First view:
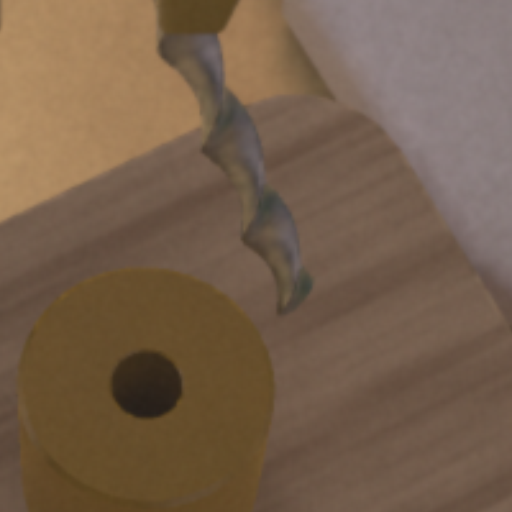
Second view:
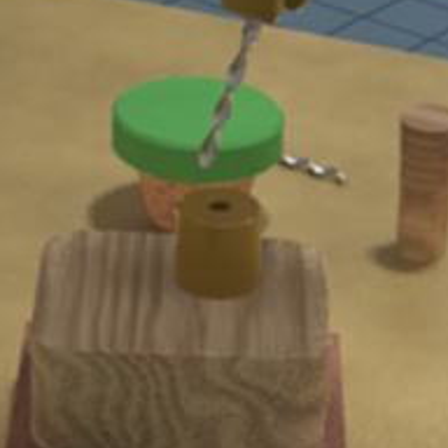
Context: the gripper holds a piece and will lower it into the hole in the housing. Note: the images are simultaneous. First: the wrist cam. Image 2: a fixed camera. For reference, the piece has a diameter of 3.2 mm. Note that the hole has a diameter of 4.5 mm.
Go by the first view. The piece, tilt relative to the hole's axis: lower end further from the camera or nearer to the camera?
nearer

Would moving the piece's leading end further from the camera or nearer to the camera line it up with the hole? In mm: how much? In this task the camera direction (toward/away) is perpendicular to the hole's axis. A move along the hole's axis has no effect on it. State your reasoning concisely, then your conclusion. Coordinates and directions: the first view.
The first view: lower end at [295, 295], hole at [146, 384]
The second view: lower end at [202, 165], hole at [219, 205]
Let g be the gap along the axis, d the offset away from the first view's camera, and s the offset to the right in the first view
s ≈ 8.2 mm
In the first view it looks 5.9 mm out along the axis: 0.39 g + 0.92 d - 0.06 s = 5.9
In the second view it looks 7.3 mm out along the axis: 0.89 g - 0.26 d - 0.36 s = 7.3
Solving: g = 12.1 mm, d = 1.8 mm
Answer: 1.8 mm nearer

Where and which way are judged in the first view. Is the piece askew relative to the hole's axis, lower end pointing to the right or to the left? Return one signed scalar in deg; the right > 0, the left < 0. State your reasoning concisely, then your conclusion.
Lower end at [295, 295]
20 mm back along its center line: [201, 75]
If it were straight, that would be at [329, 126]
The difference has a component of 133.5 px to the left
At about 19.46 px/mm, that's 133.5 / 19.46 = 6.9 mm
Its upper end leans asin(6.9 / 20) = 20° that way, so its lower end points to the right
Answer: 20

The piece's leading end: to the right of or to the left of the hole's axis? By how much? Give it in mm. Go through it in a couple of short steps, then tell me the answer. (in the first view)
Lower end at [295, 295], hole at [146, 384]
Gap along the axis ≈ 12.0 mm
Pushed straight in, it lands at [278, 377]
Its miss has a component of 129.9 px to the right
Scale that way ≈ 15.79 px/mm
Offset = 129.9 / 15.79 = 8.2 mm
Answer: 8.2 mm right

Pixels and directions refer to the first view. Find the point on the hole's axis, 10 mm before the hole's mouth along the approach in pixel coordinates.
[151, 317]

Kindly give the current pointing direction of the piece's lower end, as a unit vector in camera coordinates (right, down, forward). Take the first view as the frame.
[0.25, 0.37, 0.90]

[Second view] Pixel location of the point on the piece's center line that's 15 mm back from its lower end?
[229, 90]

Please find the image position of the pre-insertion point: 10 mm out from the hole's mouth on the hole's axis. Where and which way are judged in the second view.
[221, 158]

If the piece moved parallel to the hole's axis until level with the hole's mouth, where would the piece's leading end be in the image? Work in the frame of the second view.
[200, 223]

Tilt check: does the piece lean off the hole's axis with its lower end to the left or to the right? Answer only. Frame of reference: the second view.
left

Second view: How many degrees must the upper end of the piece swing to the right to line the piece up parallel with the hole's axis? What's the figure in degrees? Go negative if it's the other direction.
-18

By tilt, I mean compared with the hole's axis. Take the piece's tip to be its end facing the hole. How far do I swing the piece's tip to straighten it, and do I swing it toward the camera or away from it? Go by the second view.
12°, away from the camera

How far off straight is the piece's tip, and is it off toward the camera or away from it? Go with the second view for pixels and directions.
12°, toward the camera

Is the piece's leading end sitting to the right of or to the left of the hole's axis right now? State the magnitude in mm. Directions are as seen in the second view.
3.5 mm left

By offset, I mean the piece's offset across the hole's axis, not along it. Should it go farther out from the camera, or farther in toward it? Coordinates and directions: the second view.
Farther out from the camera, 7.7 mm.

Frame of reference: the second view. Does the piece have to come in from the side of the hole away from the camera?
No
